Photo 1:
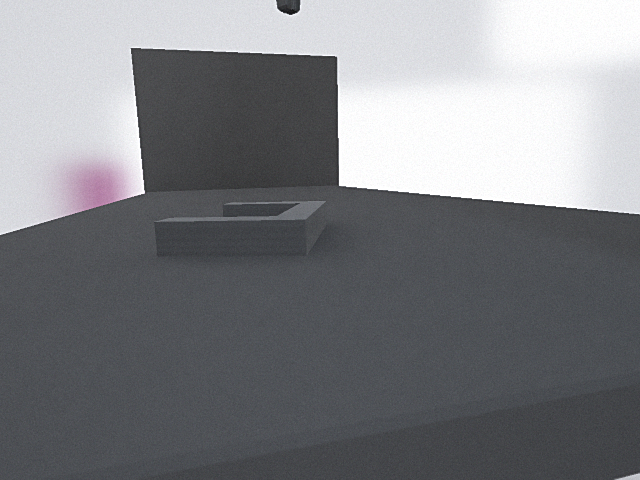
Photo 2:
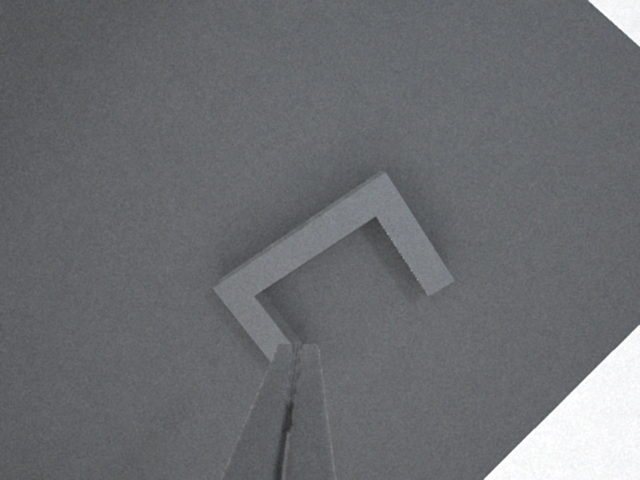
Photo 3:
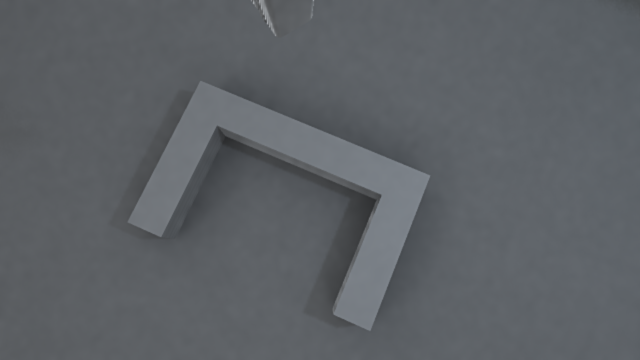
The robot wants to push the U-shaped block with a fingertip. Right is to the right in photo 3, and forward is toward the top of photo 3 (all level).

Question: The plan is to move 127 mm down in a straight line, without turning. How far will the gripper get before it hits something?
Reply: All the way
